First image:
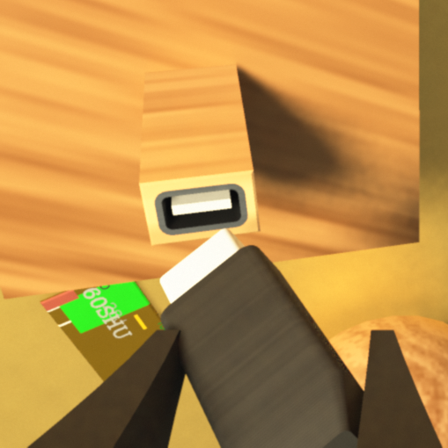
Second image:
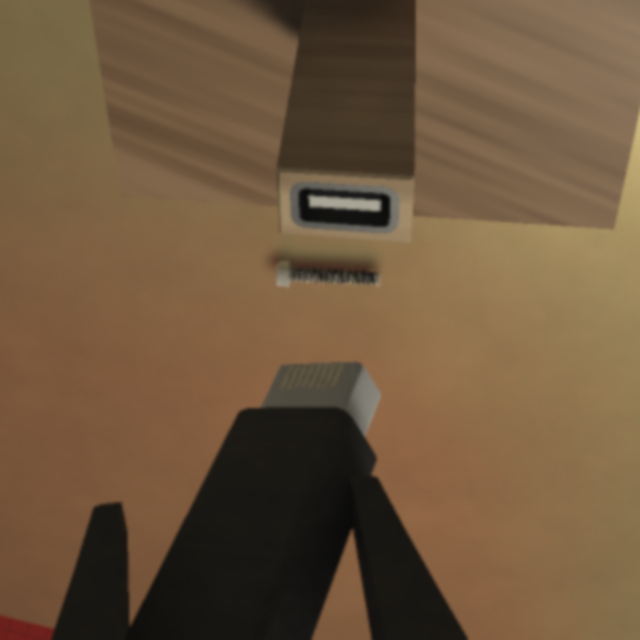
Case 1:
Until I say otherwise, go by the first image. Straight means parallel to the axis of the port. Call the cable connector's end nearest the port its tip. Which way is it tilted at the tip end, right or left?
left

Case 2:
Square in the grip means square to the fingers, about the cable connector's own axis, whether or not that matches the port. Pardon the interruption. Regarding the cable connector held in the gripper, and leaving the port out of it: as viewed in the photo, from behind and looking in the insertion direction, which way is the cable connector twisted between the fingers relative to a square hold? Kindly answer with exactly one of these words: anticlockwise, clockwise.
anticlockwise

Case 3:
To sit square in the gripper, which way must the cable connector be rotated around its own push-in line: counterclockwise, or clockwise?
It must be rotated clockwise, by 28 degrees.

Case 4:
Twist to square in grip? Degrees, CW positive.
+28°

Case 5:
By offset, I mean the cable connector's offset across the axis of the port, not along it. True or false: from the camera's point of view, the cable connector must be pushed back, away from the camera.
True

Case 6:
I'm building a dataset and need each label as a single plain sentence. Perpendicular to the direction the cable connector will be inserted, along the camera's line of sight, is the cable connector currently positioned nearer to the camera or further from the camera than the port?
It is positioned nearer to the camera.

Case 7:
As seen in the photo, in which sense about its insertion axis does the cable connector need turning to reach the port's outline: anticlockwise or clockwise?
clockwise

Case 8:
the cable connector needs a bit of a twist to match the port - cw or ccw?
cw
